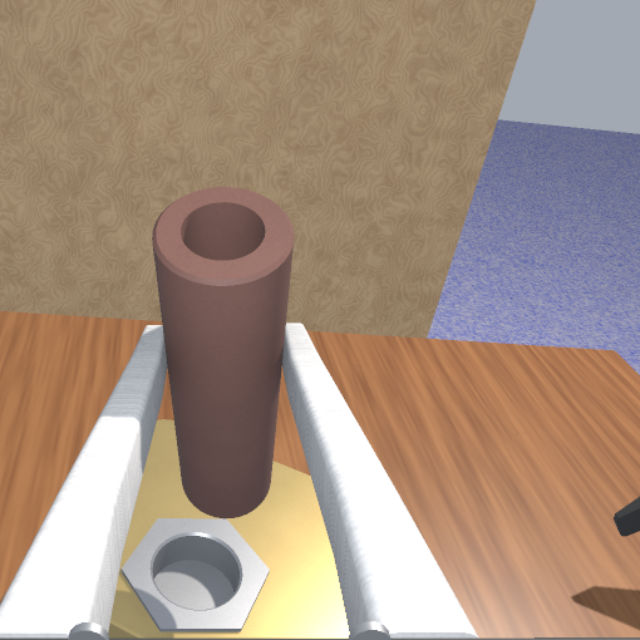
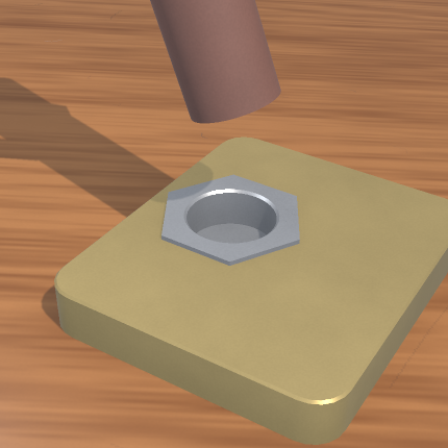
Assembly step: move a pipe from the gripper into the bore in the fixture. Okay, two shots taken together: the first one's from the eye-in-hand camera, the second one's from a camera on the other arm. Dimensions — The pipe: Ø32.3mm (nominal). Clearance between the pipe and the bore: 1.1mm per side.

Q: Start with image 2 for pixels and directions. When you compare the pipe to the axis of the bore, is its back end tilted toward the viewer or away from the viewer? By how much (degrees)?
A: away, 10°

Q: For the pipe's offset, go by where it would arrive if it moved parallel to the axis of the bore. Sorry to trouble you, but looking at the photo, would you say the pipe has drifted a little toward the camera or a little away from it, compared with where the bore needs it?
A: toward

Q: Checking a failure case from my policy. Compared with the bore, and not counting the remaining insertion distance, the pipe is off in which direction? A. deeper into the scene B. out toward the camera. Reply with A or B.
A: B

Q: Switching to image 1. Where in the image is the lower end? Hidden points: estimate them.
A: [226, 475]

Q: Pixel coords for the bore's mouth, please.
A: [196, 569]

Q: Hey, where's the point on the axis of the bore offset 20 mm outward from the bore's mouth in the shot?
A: [202, 533]

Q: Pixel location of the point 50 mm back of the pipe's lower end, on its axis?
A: [225, 399]

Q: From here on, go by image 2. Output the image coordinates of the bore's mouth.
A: [231, 214]

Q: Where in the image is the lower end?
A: [235, 103]

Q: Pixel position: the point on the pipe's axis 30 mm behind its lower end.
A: [208, 17]

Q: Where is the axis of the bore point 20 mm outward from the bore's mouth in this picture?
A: [232, 170]

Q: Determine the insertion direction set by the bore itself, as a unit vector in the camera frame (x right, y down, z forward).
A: [-0.04, 0.80, 0.60]

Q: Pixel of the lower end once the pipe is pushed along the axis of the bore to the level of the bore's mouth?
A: [232, 223]

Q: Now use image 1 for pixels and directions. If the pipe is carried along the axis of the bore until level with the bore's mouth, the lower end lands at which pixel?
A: [210, 568]

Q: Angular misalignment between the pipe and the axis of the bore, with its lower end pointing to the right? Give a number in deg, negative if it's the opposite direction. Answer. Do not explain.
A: 5
